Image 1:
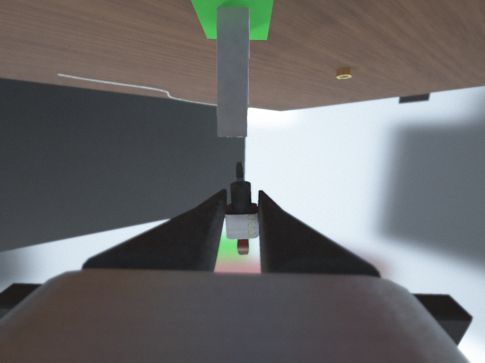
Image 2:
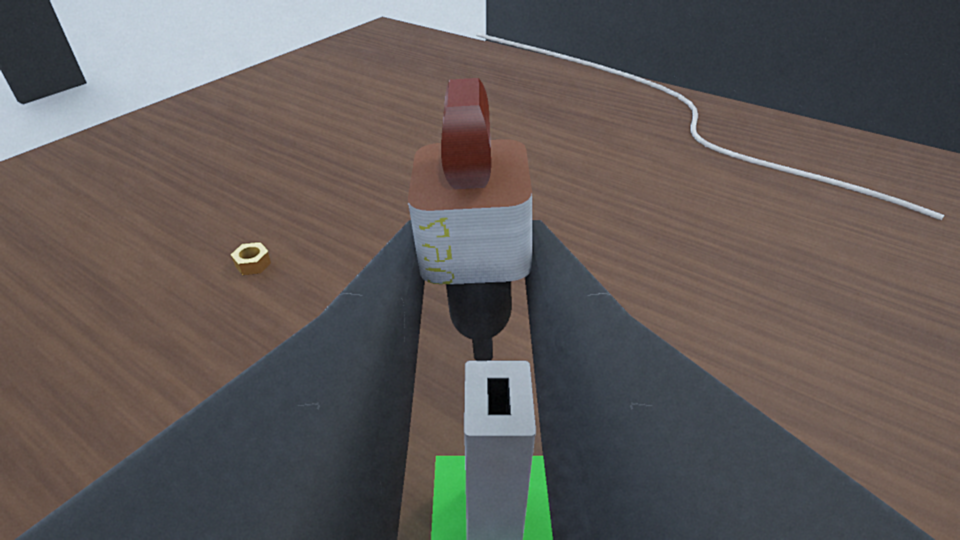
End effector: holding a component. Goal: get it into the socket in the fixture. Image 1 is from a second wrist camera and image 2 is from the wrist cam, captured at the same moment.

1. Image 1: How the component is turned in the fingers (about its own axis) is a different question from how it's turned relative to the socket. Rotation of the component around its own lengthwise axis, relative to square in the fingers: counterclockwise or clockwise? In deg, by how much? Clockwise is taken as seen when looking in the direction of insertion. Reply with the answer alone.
0°
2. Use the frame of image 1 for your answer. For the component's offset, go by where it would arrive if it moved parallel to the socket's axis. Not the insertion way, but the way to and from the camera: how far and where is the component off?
1 mm too far from the camera
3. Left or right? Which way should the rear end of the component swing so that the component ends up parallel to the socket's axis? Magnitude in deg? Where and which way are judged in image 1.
4° left
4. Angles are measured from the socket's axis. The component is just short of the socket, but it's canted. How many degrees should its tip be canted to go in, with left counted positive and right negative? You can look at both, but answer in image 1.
-4°
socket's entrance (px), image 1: [233, 136]
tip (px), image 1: [239, 162]
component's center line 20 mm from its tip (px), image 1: [241, 201]
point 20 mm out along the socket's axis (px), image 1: [233, 178]
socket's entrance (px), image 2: [498, 396]
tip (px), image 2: [483, 348]
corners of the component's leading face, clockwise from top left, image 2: [476, 337], [490, 336], [491, 361], [477, 361]
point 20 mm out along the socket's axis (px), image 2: [501, 322]
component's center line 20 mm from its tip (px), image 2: [477, 262]
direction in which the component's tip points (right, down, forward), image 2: [0.06, 0.76, 0.65]
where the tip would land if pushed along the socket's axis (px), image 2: [483, 391]
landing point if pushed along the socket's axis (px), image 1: [239, 137]
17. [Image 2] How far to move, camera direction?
1 mm toward the camera.
